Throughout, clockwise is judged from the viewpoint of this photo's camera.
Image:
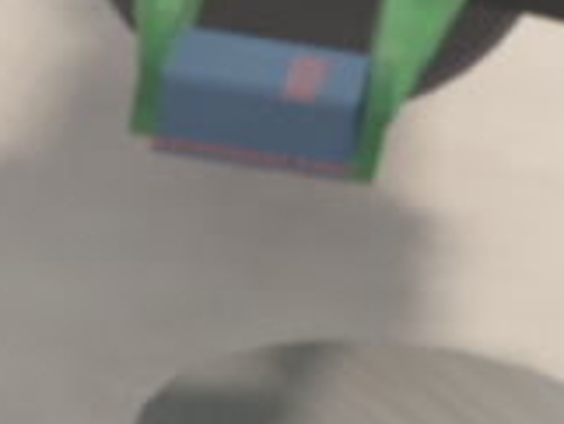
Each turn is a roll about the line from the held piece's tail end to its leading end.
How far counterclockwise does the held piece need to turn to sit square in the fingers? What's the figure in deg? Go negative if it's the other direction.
-4.2
